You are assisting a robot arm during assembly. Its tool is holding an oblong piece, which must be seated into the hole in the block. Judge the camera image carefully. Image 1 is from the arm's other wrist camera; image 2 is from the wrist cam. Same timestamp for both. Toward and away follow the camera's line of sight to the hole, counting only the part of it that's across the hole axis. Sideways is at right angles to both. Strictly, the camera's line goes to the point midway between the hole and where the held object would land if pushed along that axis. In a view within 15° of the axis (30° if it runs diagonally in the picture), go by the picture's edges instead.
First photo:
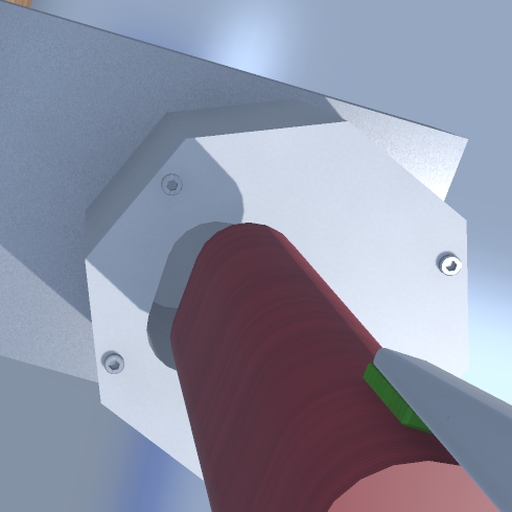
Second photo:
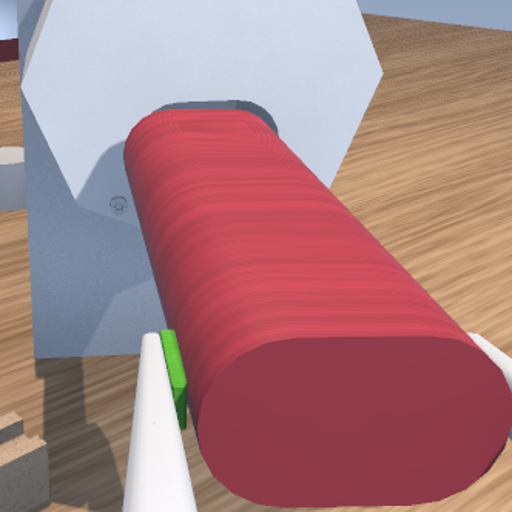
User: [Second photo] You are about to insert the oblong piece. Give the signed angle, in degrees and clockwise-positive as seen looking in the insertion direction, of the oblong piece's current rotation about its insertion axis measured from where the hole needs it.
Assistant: +2°
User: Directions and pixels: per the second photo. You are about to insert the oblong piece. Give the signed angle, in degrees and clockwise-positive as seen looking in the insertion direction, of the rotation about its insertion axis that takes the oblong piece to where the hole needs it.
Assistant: -2°
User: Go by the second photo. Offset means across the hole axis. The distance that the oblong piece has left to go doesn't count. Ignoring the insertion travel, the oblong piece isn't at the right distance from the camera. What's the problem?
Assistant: It's too close to the camera.
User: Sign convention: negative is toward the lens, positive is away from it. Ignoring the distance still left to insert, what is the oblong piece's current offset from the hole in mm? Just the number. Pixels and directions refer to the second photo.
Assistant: -5.2
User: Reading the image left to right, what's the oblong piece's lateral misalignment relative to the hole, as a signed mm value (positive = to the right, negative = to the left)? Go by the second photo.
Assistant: -3.4 mm
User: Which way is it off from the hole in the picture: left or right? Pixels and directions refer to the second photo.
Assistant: Left
